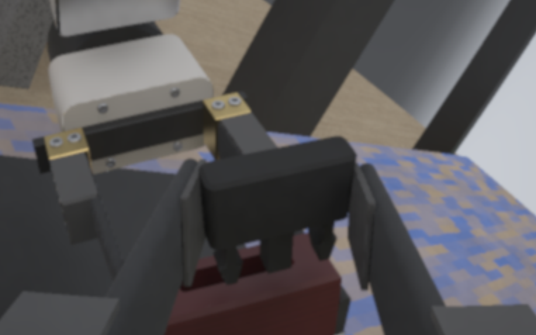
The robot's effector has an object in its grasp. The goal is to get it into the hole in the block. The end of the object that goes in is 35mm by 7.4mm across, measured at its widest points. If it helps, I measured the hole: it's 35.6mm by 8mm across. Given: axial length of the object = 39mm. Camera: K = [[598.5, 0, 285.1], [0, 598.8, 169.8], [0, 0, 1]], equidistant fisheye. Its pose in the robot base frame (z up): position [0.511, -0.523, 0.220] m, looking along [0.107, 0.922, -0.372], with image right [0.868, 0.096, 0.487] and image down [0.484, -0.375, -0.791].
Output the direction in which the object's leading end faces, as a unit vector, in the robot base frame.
[0.40, 0.32, -0.86]
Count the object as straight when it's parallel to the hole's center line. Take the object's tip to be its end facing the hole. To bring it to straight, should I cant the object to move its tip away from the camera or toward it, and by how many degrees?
Tip toward the camera, 6°
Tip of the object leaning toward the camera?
No
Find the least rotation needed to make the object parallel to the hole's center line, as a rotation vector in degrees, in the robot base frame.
[-5, -1, -3]
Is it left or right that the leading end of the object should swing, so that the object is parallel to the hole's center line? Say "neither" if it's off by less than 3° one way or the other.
neither
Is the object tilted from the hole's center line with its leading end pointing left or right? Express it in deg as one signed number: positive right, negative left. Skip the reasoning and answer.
0
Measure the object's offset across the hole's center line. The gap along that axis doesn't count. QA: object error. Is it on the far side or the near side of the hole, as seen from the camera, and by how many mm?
Near side, 3.6 mm
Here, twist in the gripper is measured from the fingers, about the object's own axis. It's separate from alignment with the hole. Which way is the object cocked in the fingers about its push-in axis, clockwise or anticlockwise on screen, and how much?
anticlockwise, 21°
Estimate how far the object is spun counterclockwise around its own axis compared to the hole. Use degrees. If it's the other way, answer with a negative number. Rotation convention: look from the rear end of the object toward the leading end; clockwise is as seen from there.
-2
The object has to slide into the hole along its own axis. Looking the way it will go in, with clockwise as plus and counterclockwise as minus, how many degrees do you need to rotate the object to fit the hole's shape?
-2°
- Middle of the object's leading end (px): (275, 262)
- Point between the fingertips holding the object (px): (277, 198)
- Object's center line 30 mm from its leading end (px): (278, 185)
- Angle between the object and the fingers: 65°
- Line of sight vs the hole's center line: 46°
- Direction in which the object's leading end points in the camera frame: [-0.04, 0.76, 0.65]
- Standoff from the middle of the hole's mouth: 6.3 mm
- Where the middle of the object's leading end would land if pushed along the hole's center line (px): (275, 278)
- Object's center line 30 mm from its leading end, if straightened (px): (277, 177)
